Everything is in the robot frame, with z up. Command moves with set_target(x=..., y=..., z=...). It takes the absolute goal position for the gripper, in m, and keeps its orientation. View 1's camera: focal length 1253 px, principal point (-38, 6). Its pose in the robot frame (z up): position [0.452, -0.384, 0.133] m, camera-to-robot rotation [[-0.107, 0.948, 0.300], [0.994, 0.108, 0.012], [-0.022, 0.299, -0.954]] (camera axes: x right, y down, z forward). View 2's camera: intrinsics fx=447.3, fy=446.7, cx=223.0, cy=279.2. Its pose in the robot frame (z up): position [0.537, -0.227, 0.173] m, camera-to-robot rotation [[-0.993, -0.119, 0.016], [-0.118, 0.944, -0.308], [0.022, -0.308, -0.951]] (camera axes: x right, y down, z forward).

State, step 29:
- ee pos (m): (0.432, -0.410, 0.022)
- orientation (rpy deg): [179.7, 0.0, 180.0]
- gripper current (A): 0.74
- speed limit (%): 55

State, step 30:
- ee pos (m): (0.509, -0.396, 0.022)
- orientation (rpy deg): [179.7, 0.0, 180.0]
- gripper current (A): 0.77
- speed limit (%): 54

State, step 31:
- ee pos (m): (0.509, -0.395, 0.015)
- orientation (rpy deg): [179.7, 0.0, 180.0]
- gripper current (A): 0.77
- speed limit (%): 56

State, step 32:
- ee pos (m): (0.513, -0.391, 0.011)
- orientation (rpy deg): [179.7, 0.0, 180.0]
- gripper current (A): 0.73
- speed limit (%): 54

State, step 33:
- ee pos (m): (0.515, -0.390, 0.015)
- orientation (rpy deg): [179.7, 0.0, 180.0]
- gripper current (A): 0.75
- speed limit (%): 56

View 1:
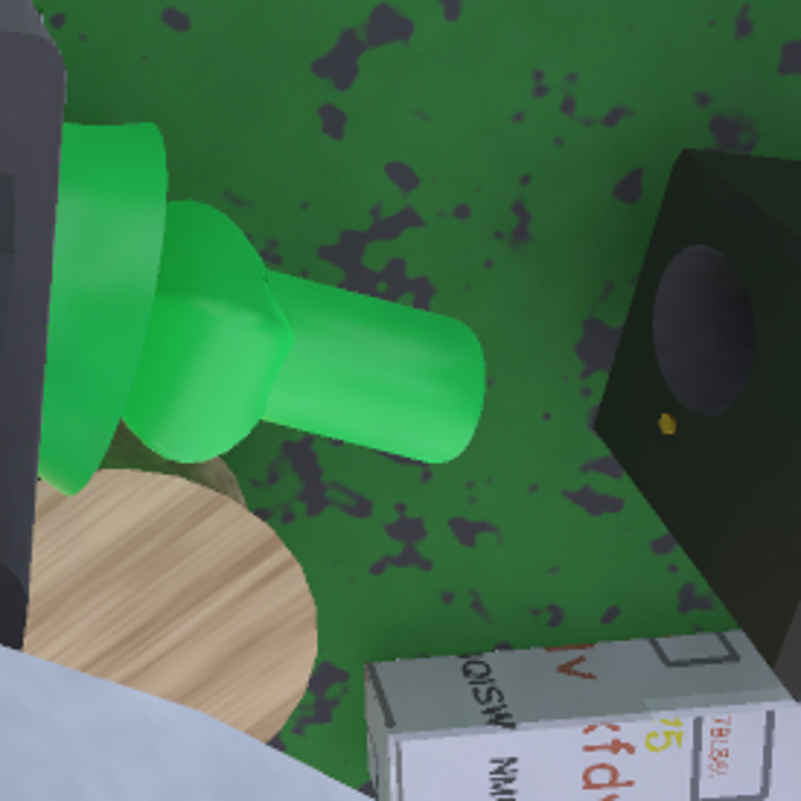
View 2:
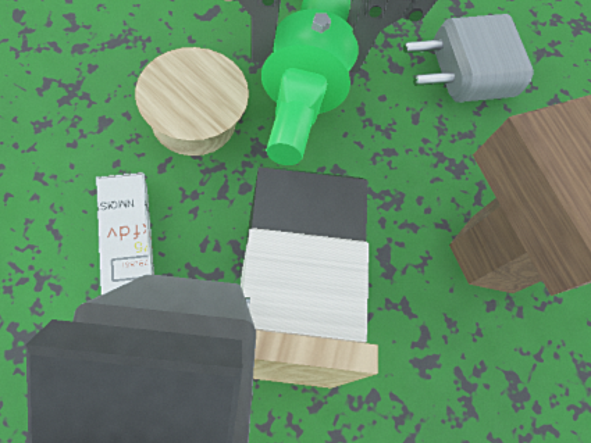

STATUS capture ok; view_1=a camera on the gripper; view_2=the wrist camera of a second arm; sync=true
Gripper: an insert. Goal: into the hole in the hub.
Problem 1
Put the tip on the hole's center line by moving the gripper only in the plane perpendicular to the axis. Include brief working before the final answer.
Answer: Now at (0.515, -0.390, 0.015)
Move by (-0.011, 0.000, 0.002)
x: 0.515 - 0.011 = 0.504
y: -0.390 + 0.000 = -0.390
z: 0.015 + 0.002 = 0.017
=> set_target(x=0.504, y=-0.390, z=0.017)
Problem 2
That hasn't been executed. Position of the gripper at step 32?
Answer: (0.513, -0.391, 0.011)
